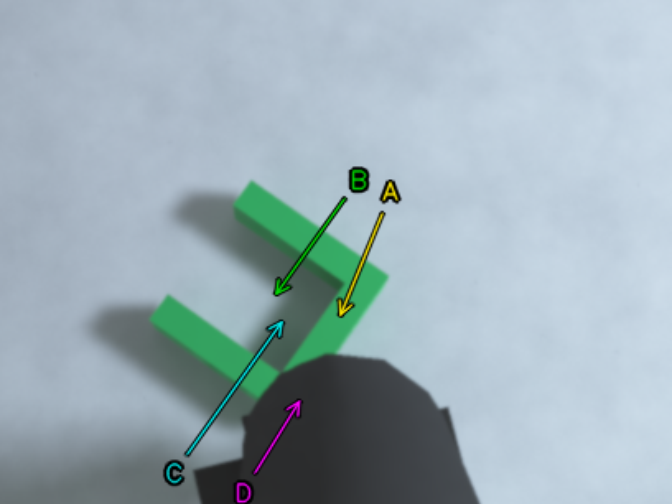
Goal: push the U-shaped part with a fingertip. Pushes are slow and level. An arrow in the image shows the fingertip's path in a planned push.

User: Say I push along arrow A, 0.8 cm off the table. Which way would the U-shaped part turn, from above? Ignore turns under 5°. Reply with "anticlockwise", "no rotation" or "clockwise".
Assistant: clockwise
